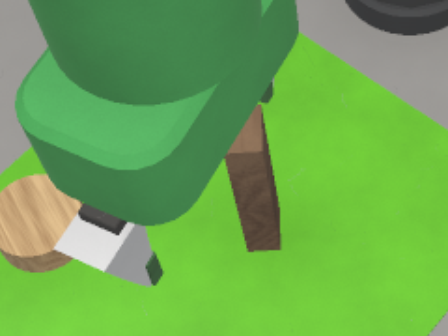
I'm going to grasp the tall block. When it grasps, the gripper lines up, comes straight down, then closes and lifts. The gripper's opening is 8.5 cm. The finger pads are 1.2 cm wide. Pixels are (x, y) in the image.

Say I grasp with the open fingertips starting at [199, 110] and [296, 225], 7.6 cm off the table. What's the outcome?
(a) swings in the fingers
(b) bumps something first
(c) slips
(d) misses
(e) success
e
